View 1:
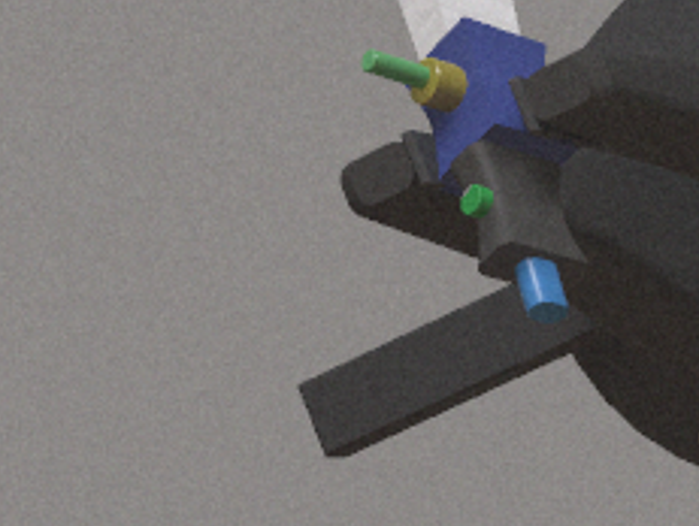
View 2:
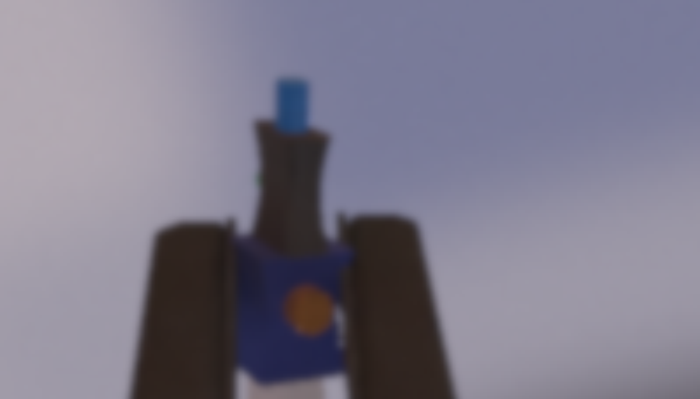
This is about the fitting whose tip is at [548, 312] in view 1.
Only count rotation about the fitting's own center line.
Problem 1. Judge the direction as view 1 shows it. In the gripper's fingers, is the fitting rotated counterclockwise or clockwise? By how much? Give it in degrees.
Counterclockwise, 23°
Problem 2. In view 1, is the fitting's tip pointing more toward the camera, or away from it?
Toward
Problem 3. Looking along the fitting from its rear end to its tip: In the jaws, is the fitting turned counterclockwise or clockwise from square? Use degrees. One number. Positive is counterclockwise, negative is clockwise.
-23
